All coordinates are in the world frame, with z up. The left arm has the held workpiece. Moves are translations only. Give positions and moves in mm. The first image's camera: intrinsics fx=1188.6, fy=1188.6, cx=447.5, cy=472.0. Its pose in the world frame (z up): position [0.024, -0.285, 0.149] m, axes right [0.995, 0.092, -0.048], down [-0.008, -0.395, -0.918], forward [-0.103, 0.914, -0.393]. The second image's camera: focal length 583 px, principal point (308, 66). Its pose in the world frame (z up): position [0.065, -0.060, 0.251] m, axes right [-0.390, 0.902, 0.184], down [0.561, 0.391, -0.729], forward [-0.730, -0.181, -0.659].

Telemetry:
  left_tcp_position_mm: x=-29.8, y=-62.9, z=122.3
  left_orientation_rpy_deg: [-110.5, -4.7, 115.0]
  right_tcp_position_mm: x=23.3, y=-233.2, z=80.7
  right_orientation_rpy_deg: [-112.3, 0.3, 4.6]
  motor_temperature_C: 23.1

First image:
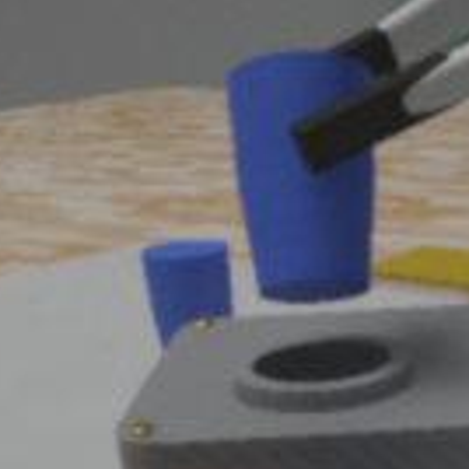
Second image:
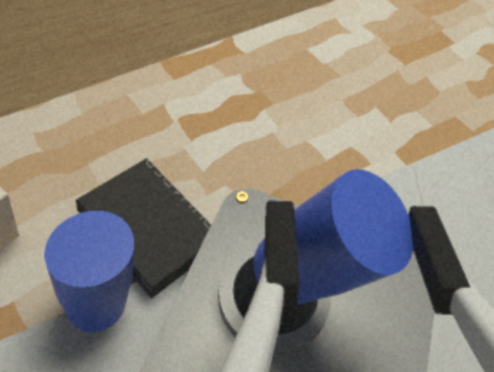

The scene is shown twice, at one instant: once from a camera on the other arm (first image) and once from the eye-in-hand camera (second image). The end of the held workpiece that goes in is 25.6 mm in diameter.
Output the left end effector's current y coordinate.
-62.9
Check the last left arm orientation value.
[-110.5, -4.7, 115.0]
